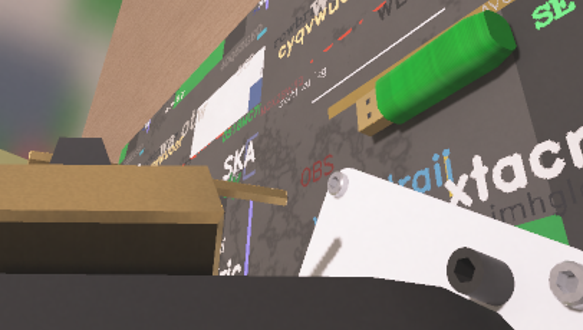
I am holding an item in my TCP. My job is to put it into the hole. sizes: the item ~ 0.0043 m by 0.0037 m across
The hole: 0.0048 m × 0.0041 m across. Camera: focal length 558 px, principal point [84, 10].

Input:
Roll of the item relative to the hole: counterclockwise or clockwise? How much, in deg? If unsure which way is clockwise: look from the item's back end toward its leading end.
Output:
Clockwise, 23°

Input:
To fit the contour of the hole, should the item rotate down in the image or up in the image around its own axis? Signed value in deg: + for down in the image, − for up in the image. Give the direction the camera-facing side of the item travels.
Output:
-23

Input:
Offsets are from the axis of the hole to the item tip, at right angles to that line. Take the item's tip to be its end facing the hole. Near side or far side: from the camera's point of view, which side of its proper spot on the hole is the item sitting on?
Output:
Far side

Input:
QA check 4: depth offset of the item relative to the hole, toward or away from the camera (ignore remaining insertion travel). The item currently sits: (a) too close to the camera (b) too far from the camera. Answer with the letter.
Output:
b

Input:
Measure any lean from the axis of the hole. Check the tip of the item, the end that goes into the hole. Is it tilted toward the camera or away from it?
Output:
Toward the camera

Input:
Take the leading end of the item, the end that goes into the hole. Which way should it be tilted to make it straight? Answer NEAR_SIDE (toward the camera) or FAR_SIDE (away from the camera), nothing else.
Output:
FAR_SIDE

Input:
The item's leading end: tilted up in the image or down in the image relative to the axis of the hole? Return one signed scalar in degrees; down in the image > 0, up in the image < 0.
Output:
-12

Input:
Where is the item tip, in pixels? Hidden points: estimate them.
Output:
[284, 197]

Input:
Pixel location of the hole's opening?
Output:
[464, 270]

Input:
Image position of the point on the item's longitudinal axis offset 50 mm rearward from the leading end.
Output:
[91, 167]

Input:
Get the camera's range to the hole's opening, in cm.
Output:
13.1 cm

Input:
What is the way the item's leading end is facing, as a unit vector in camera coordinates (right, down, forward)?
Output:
[0.99, 0.16, 0.03]

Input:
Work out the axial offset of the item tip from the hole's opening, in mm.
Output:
13.3 mm

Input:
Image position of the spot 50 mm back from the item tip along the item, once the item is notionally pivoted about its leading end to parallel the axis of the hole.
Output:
[104, 126]

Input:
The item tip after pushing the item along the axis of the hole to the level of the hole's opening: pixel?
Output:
[331, 216]
